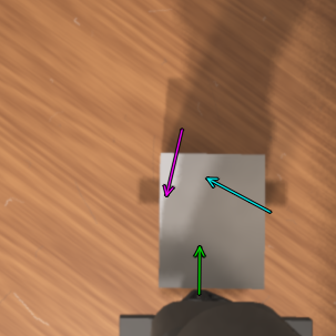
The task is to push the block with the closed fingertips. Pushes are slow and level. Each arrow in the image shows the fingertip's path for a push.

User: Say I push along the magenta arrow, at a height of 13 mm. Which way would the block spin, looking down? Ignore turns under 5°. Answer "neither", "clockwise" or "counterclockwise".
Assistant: counterclockwise
